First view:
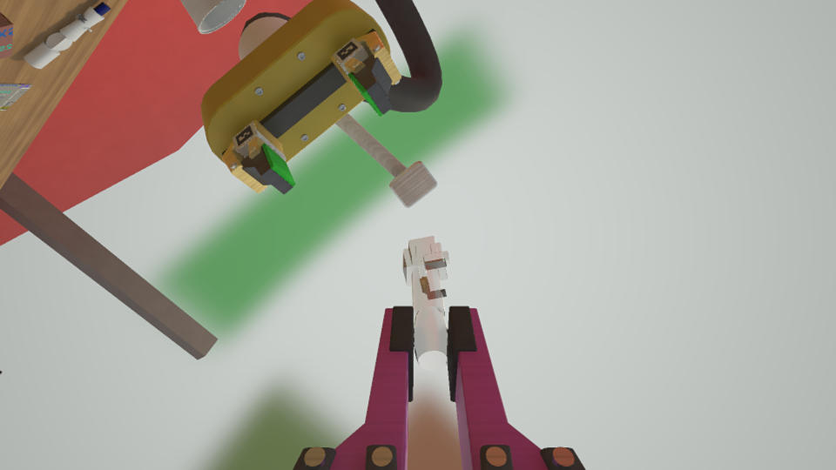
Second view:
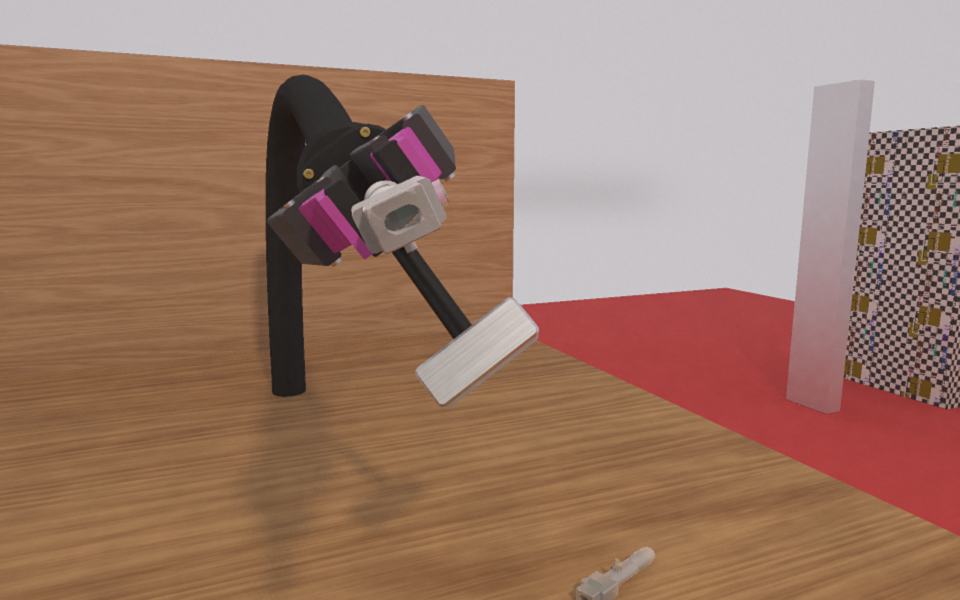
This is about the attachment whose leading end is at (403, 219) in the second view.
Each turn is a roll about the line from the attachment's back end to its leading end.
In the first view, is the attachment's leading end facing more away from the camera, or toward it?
away

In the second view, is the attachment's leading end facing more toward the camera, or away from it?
toward

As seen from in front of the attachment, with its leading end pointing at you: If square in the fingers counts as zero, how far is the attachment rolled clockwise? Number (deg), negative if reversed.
11

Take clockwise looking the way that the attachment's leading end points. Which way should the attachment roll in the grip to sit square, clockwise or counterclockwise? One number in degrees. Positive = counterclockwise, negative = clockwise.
-11
